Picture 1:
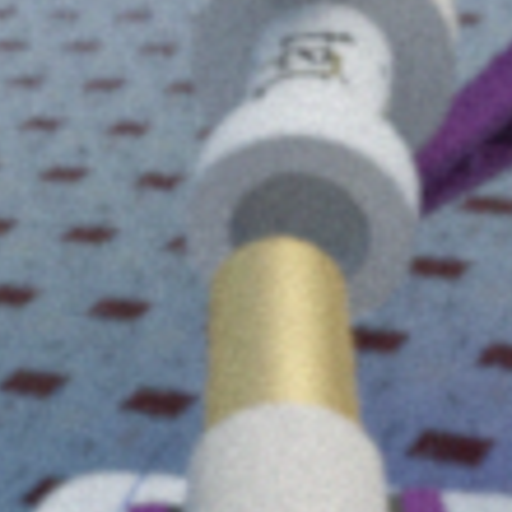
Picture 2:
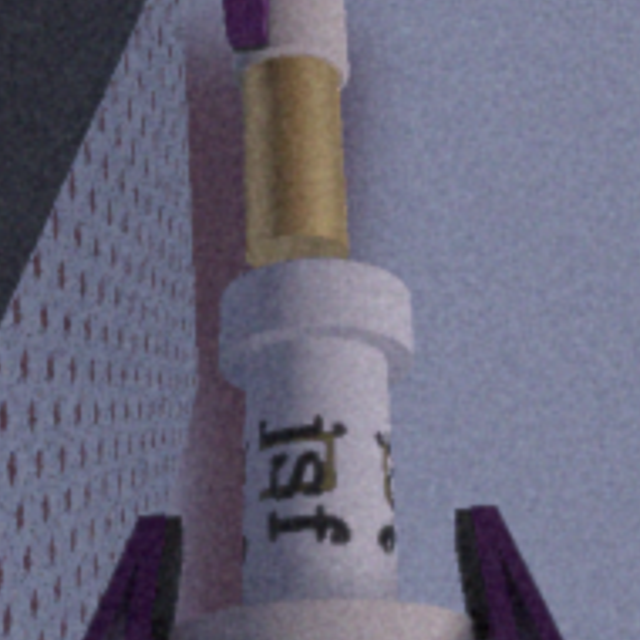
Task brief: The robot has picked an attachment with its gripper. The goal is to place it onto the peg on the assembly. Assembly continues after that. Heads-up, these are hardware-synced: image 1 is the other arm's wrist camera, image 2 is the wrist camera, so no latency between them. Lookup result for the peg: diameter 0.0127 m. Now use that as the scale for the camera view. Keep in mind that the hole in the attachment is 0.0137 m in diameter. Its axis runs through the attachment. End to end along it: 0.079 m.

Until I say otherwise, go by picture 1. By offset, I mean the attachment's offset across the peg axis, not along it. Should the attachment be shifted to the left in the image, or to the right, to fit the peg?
It should be shifted to the left.
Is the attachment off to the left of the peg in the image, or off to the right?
It's off to the right.
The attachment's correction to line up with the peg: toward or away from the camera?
Away
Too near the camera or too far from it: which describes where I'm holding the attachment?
Too near the camera.
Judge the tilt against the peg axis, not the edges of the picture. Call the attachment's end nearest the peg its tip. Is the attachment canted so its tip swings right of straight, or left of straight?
Left
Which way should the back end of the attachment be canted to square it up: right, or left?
It should be canted left.
